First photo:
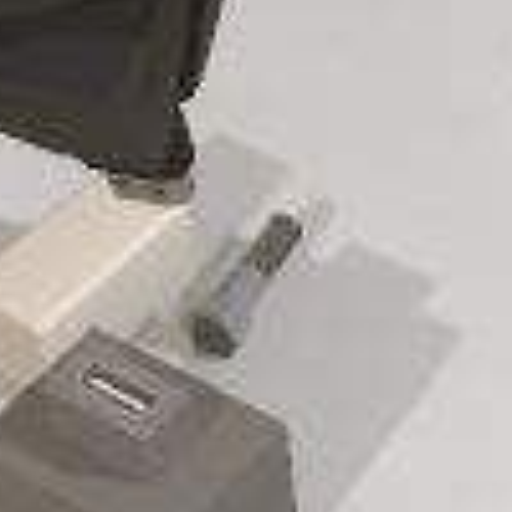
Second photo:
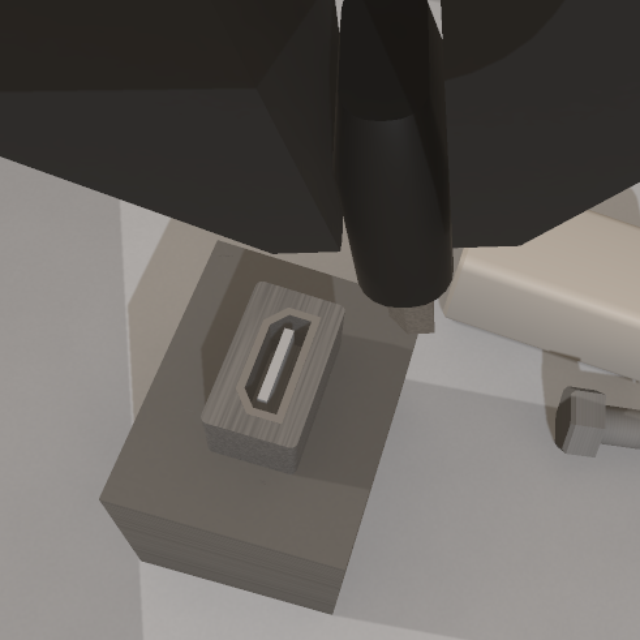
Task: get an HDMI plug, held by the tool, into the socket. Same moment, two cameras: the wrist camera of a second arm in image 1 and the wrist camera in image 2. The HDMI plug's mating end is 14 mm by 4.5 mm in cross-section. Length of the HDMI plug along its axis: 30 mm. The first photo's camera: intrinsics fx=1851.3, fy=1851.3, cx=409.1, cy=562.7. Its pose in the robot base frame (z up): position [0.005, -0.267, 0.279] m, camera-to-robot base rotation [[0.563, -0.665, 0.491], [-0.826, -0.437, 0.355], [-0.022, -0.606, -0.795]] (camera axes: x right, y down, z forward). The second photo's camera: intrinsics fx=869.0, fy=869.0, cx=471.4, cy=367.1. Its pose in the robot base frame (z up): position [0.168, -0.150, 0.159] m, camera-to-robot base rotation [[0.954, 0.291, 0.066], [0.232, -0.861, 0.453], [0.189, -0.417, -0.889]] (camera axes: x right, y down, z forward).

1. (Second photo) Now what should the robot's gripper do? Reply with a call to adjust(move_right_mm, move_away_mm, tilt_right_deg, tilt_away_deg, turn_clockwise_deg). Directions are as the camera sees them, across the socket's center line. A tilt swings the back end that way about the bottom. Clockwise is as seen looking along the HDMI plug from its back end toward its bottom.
adjust(-14.6, 3.9, 11, -1, 16)
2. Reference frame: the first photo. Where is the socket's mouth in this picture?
(116,390)
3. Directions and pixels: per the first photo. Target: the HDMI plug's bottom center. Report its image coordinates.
(150,192)
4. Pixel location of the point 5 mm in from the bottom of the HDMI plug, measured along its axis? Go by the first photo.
(143,172)
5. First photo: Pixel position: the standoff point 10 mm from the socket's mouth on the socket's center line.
(108,349)
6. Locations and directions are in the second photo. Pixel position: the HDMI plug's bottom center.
(411,275)
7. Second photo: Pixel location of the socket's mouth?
(276,361)
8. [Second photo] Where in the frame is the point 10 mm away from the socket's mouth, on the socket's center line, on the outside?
(275,327)
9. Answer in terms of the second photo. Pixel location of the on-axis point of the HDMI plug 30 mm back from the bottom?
(384,49)
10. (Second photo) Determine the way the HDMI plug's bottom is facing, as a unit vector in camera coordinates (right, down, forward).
[0.00, 0.45, 0.89]
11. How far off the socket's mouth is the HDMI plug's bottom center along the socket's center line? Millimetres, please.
32.8 mm
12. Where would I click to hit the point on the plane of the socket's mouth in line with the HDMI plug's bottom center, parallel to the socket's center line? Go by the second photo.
(381,398)
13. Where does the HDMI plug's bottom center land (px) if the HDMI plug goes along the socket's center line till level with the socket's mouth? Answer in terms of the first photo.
(176,338)
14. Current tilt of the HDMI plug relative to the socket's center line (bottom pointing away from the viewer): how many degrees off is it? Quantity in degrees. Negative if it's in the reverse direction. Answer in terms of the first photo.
8
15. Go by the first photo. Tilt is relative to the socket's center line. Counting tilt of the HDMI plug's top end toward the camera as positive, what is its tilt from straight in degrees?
8°
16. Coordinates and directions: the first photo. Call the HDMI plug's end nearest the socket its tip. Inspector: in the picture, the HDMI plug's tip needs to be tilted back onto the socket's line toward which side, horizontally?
Left
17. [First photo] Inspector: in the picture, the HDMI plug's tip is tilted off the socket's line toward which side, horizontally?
Right
